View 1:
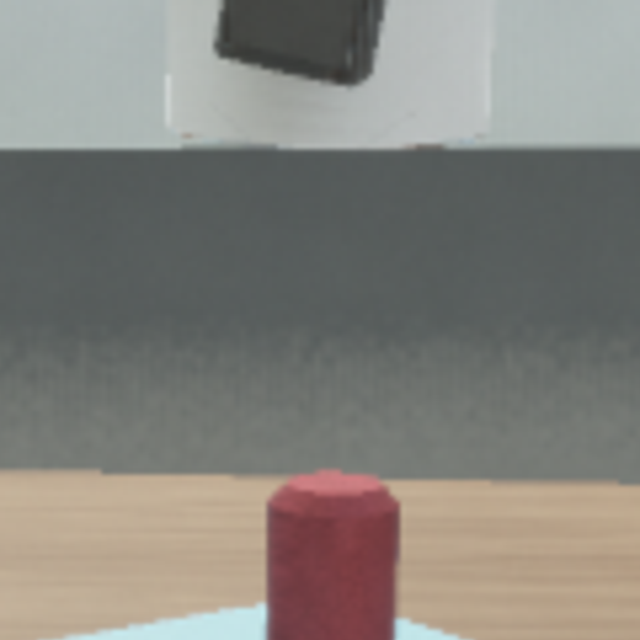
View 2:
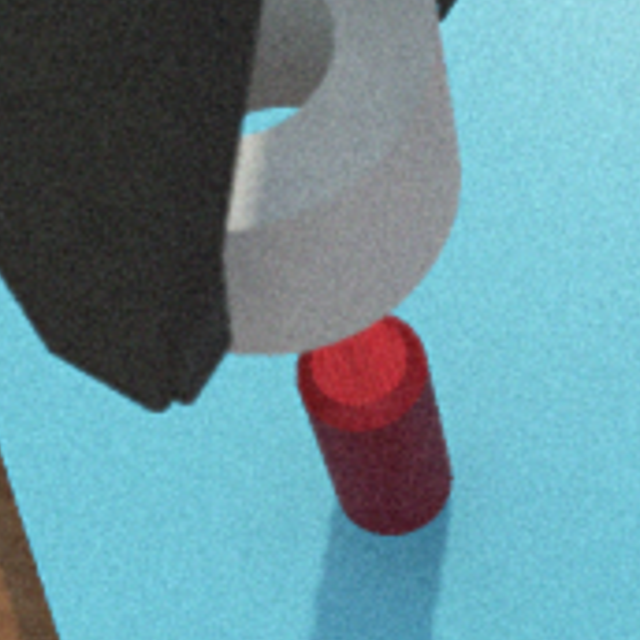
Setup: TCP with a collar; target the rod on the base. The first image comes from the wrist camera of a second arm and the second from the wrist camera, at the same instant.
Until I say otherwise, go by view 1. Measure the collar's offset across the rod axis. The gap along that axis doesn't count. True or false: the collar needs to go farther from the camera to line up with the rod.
True
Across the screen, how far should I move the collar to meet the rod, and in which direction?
1 mm to the right
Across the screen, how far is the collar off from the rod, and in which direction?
1 mm to the left
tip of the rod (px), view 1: (334, 483)
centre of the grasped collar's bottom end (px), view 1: (327, 129)
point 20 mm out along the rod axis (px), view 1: (341, 237)
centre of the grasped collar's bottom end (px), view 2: (277, 189)
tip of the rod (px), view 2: (358, 361)
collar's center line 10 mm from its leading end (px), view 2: (251, 108)
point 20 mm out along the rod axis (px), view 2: (322, 237)
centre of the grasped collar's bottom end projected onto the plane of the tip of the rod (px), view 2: (336, 374)
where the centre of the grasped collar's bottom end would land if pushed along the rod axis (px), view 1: (318, 487)
